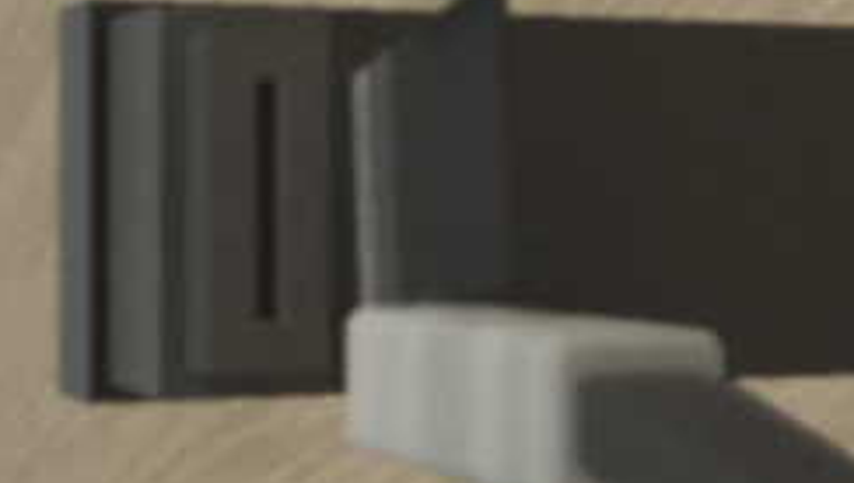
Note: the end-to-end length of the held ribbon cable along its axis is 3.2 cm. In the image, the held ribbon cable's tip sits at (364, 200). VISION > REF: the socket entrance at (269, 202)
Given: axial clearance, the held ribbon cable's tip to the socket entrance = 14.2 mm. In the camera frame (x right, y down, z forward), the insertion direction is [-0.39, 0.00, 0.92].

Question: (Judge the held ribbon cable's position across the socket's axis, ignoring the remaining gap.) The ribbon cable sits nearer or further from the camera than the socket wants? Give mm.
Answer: Further, 1.5 mm.
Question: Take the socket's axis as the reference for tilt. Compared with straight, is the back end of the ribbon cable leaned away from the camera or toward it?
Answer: Toward the camera
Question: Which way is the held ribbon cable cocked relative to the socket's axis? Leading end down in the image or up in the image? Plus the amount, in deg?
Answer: Down, 7 degrees
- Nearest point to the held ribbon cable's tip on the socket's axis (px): (341, 202)
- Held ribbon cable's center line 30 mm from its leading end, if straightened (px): (578, 201)
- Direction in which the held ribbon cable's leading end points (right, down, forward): [-0.25, 0.12, 0.96]
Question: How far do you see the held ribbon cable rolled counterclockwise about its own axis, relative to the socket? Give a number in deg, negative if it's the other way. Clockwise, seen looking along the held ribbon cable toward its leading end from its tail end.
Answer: 0
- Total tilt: 11 degrees
